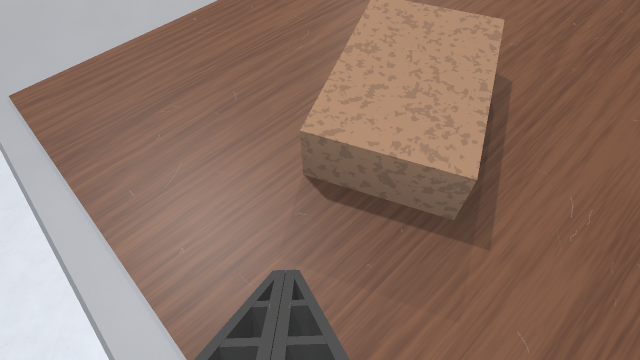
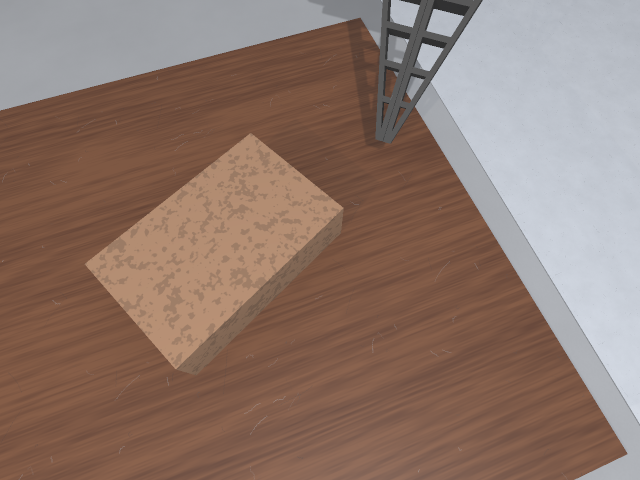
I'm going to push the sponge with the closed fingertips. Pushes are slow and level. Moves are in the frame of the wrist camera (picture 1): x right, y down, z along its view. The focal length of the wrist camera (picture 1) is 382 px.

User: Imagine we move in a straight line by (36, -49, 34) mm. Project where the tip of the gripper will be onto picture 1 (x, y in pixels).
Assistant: (382, 138)

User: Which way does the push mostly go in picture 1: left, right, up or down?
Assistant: up

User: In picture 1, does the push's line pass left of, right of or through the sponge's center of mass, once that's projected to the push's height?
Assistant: Through it

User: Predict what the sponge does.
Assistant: It slides along with almost no turn.
